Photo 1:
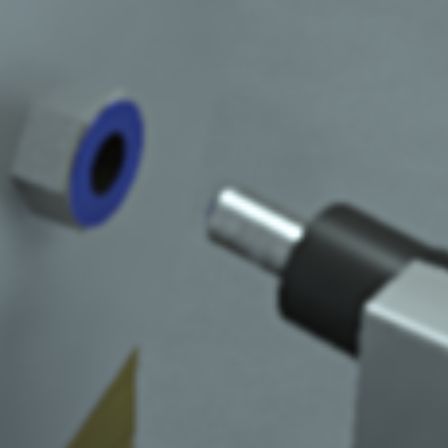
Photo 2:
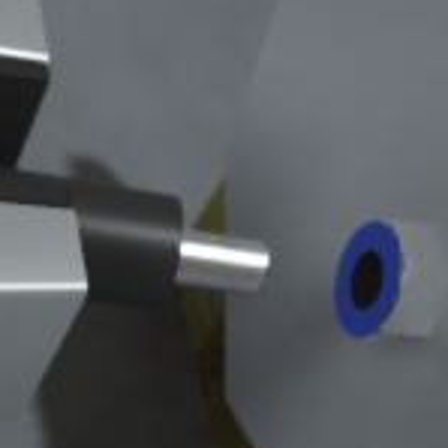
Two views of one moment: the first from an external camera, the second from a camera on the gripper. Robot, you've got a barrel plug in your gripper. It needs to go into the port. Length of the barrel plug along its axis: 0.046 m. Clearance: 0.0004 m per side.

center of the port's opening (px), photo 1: (107, 163)
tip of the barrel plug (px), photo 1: (219, 210)
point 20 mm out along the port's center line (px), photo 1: (297, 230)
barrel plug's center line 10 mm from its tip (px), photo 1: (308, 258)
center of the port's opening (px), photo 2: (366, 280)
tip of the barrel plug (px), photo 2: (263, 269)
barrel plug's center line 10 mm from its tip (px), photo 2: (173, 255)
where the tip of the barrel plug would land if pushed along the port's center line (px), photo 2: (363, 280)
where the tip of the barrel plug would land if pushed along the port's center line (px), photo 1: (105, 170)
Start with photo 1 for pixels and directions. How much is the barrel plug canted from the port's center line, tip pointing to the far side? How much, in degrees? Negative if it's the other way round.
3
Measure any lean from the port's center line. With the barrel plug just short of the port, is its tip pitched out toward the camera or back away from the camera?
Back away from the camera
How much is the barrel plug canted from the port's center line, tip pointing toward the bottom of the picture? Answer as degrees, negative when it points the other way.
-8
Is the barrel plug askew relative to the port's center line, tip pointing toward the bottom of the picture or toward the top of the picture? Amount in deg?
8° up
